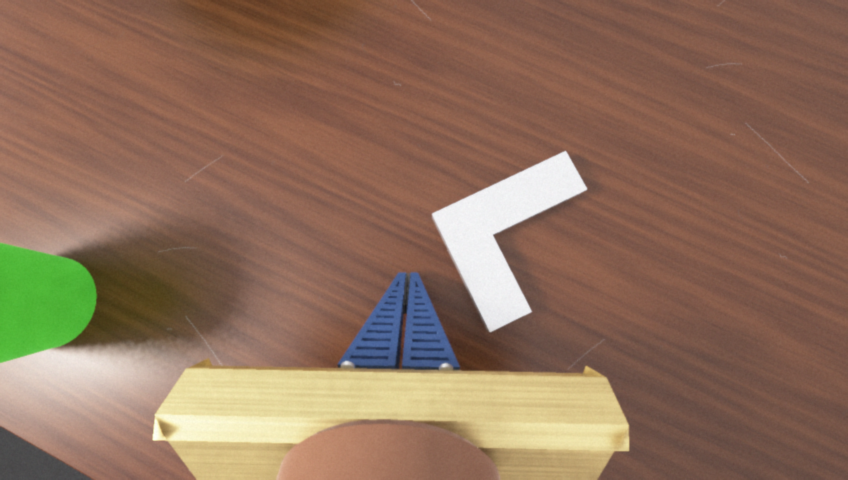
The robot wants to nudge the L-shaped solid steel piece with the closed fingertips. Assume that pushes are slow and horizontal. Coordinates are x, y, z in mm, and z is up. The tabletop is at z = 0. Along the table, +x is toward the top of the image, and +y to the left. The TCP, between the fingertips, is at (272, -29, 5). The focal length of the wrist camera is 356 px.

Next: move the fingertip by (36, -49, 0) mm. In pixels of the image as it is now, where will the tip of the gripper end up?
(499, 210)

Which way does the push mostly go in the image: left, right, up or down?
right

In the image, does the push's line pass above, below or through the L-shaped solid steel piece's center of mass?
Above it

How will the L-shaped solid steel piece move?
It slides, and turns clockwise by about 15° (seen from above).
